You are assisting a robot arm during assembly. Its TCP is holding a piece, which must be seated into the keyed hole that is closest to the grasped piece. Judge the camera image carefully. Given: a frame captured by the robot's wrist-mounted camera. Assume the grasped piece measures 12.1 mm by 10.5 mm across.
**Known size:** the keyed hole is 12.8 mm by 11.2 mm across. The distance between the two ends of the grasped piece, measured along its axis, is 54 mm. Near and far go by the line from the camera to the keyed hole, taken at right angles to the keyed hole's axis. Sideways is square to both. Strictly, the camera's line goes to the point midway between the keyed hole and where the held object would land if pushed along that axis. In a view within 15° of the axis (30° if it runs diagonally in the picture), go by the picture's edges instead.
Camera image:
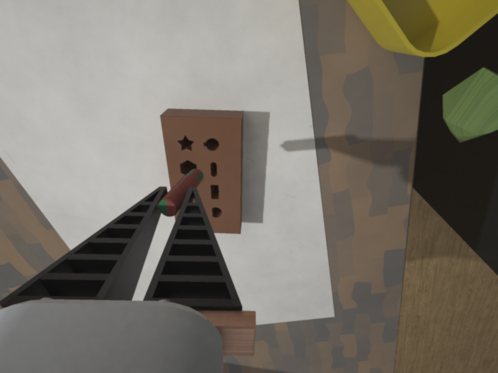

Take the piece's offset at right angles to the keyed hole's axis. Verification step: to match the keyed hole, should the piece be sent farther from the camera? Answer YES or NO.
NO
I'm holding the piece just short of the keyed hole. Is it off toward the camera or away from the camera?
It's off away from the camera.
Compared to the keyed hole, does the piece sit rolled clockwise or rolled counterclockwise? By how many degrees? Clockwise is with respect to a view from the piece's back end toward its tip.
0°
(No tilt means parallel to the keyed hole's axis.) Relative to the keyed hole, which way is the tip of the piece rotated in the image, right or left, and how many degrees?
Right, 8 degrees
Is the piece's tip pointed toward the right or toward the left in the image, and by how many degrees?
Toward the right, 8°
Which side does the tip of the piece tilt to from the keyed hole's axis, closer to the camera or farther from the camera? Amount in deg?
7° farther
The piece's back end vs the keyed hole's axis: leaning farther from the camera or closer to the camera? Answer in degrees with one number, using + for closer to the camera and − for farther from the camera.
7
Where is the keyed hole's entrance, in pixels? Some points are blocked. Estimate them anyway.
(212, 144)
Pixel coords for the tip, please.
(196, 175)
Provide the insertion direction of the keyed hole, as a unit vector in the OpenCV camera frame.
[0.04, -0.51, 0.86]
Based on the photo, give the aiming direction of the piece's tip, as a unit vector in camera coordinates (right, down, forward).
[0.11, -0.35, 0.93]
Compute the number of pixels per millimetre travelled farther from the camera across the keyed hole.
1.1
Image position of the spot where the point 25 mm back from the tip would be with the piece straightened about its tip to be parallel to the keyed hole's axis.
(188, 194)
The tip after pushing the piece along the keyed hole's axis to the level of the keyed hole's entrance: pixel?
(207, 150)
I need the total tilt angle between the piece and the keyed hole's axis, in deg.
10
